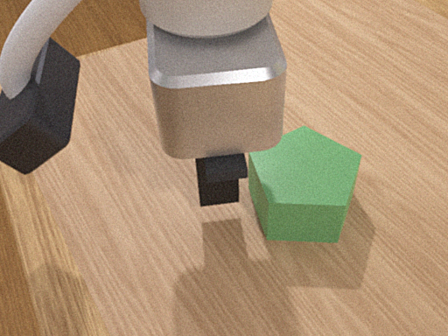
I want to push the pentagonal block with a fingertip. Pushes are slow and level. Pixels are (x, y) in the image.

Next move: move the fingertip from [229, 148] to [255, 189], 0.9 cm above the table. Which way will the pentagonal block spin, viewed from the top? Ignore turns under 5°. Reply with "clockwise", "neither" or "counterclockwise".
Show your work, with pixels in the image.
In the image, it goes mostly down.
The center of mass is at [303, 185]. Projected to the push's height, it's at [302, 194].
The push's line passes left of the center of mass.
Pushing down, left of the center of mass, turns it counterclockwise.
Answer: counterclockwise
